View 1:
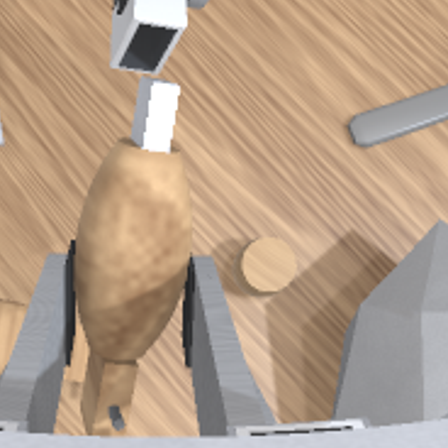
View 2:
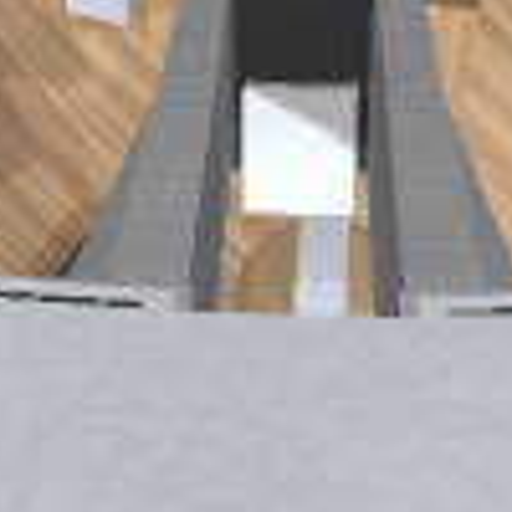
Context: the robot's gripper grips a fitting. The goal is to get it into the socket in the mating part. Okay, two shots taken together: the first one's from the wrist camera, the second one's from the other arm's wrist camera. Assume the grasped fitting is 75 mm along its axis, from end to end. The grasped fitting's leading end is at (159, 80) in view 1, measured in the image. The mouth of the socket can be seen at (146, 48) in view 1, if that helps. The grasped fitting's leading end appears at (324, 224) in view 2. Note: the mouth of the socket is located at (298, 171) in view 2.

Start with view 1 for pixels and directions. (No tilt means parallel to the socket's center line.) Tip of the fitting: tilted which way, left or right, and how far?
9° to the right

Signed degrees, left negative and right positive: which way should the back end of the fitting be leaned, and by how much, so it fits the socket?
+9°

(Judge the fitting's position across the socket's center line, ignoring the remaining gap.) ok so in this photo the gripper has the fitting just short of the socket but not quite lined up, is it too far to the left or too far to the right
too far to the right

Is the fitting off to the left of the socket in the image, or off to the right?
It's off to the right.

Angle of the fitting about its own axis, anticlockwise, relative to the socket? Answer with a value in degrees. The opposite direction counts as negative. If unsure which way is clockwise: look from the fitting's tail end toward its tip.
2

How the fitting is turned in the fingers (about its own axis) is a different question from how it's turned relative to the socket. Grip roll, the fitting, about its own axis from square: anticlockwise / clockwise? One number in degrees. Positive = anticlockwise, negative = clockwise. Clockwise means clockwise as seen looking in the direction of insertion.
-10

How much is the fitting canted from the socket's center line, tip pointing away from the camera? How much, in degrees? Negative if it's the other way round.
-33

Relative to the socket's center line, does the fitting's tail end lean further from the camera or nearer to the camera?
further

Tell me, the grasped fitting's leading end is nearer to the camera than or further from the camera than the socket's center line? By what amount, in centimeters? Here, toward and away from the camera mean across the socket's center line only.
further, 0.12 cm

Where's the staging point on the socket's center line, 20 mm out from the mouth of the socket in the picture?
(145, 141)

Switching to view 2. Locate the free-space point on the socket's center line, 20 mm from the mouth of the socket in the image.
(294, 334)

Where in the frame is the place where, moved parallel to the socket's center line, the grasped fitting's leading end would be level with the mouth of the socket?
(326, 170)

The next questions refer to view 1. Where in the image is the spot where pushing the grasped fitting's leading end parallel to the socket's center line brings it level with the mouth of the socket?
(159, 52)
